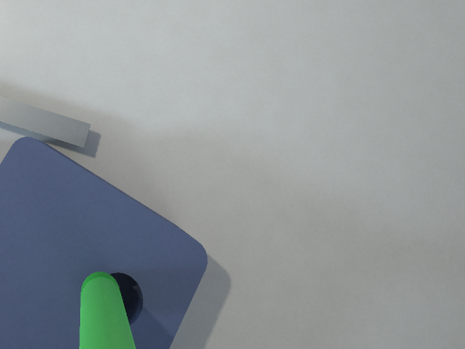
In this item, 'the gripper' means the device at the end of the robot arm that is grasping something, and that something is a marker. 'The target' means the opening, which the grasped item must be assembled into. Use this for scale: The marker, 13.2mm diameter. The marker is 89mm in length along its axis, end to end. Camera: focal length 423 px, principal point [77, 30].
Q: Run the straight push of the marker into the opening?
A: Not yet. Shift the marker 5.8 mm right and 3.6 mm away from the camera. Then push it straight in.
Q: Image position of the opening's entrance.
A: [118, 299]
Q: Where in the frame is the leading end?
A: [100, 292]
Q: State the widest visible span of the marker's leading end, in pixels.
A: 37 px
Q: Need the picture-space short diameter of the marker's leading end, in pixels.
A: 33 px
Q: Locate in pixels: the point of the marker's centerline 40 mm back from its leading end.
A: [106, 341]
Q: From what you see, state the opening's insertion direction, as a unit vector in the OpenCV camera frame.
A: [0.02, 0.29, 0.96]
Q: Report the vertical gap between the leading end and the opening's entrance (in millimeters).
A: 1.9 mm
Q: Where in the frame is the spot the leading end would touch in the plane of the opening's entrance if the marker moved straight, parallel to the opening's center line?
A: [100, 291]
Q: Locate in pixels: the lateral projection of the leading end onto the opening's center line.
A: [119, 301]
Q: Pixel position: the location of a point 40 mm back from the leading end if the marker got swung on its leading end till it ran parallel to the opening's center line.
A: [105, 342]
